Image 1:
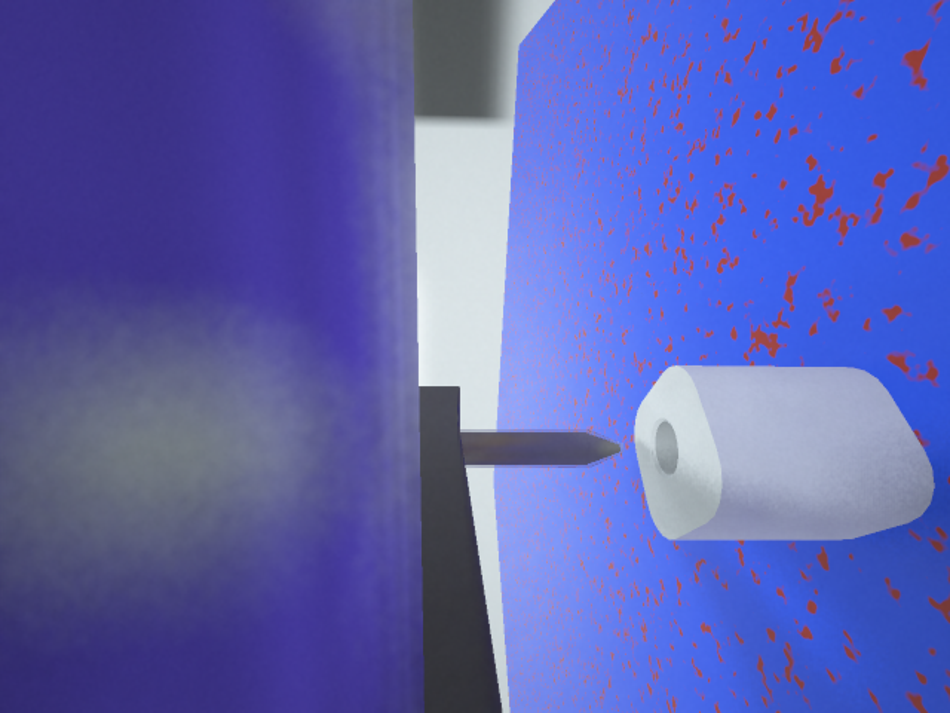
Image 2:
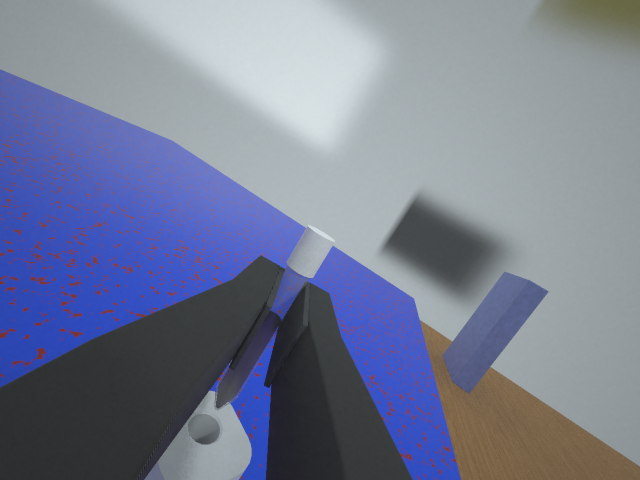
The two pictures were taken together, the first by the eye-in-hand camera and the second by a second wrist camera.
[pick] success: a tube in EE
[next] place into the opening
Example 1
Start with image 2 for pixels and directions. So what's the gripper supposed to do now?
It's lined up and straight, so slide it straight in.
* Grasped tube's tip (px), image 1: (622, 448)
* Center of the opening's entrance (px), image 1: (663, 447)
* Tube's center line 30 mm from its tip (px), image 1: (495, 448)
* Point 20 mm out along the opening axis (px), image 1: (580, 447)
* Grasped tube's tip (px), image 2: (217, 407)
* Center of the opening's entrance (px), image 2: (205, 426)
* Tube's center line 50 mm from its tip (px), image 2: (282, 298)
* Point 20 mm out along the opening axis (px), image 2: (229, 386)
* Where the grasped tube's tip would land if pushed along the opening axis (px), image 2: (204, 428)
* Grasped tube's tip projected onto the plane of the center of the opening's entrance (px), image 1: (664, 448)

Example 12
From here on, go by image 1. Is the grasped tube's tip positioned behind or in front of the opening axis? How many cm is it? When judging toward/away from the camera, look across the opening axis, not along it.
0.0 cm

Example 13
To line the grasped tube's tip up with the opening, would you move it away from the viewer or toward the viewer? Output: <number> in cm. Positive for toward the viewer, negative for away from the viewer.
0.0
